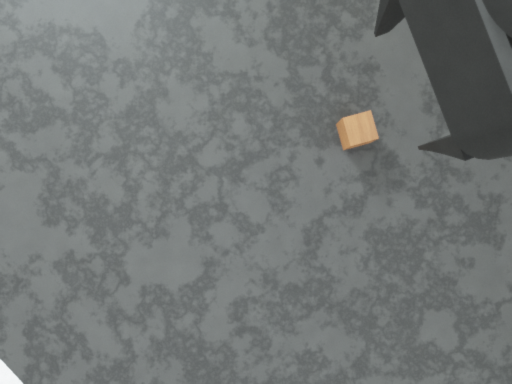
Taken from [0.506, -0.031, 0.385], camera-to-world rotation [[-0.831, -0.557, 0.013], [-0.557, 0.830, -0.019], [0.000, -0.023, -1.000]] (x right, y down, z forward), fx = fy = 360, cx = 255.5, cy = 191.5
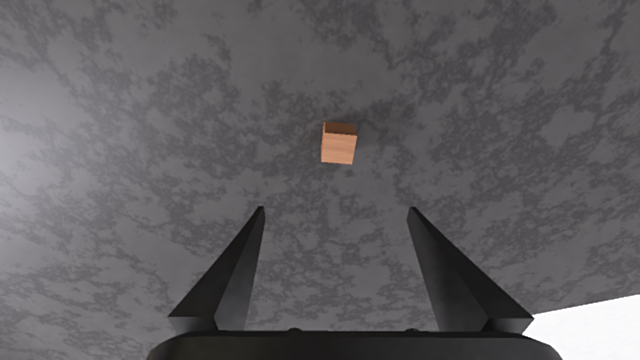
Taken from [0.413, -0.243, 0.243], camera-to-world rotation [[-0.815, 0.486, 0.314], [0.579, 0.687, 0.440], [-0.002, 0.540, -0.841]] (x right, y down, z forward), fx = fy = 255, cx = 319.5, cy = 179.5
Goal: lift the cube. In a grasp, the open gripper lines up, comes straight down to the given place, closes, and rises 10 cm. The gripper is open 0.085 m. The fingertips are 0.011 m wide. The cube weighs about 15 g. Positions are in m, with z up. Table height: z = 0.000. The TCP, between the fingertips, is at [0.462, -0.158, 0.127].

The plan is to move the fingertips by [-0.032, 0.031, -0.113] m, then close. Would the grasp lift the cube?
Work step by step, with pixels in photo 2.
Open fingertips: [332, 143] and [418, 143]
Their height above the table: 0.013 m
Way in: a finger hits the cube at [332, 154].
Answer: No.
